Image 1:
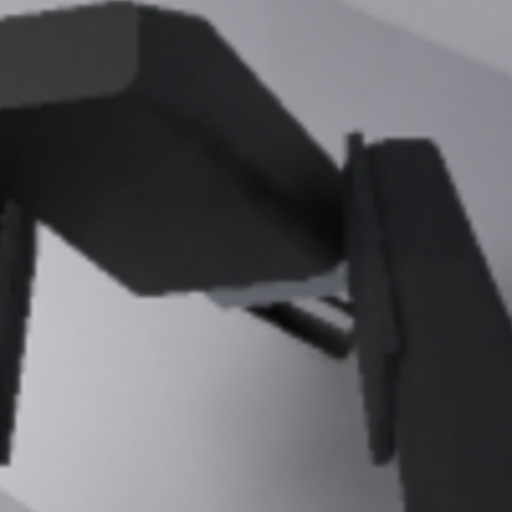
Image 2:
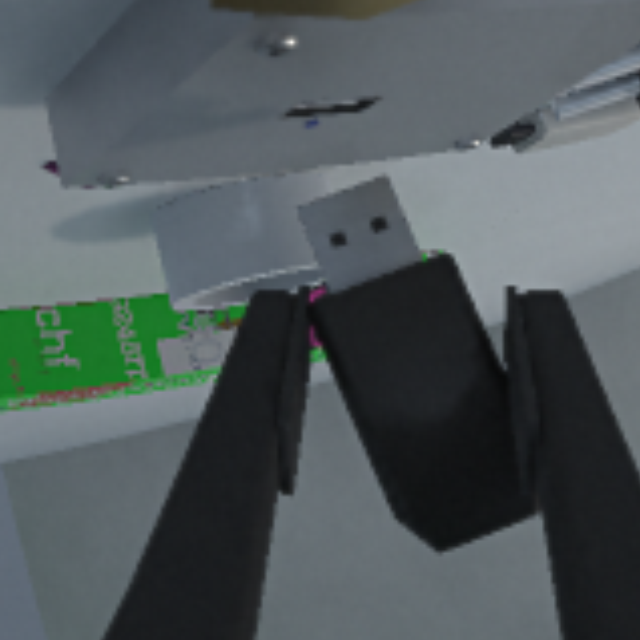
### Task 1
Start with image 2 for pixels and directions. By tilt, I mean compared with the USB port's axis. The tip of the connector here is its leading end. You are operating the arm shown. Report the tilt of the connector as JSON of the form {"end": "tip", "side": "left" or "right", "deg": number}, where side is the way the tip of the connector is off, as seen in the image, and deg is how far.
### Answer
{"end": "tip", "side": "left", "deg": 5}
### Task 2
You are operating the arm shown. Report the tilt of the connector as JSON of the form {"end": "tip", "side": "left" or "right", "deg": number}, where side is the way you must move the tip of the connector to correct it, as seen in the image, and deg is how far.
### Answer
{"end": "tip", "side": "right", "deg": 5}
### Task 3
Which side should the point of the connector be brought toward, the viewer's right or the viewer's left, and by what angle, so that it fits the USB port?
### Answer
The viewer's right, 5°
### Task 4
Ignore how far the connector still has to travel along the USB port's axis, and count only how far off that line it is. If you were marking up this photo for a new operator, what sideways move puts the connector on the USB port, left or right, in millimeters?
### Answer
Right, 1.8 mm
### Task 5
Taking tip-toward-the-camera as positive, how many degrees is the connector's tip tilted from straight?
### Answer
3 degrees
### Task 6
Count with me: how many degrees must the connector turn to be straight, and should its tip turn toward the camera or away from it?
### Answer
3 degrees, away from the camera.
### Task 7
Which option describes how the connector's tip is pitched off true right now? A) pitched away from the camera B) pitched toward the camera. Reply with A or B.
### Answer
B
